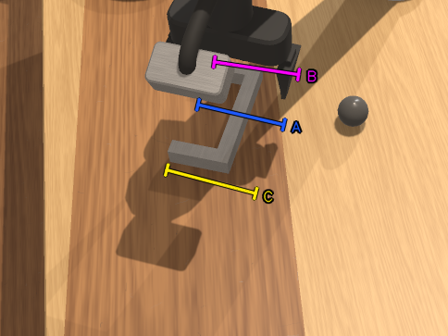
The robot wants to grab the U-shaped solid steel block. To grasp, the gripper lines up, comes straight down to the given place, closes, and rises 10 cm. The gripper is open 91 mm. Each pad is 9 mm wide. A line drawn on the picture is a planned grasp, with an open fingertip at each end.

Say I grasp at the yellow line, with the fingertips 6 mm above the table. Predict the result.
The fingers miss it, and close on air.
